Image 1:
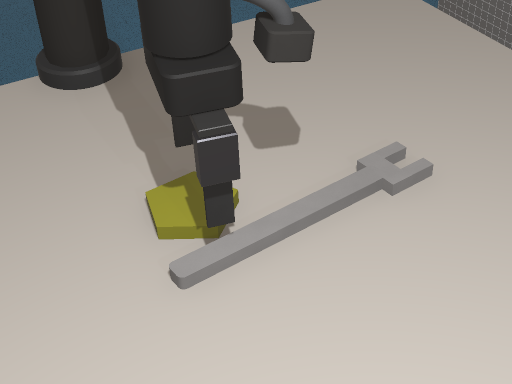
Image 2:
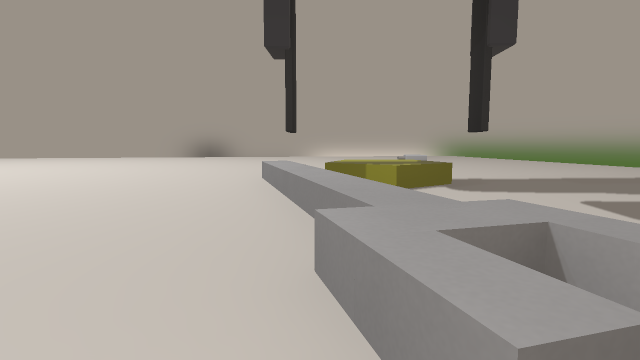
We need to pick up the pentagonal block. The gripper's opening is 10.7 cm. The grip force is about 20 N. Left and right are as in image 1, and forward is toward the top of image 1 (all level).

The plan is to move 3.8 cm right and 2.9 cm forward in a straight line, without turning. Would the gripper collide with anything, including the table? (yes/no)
no
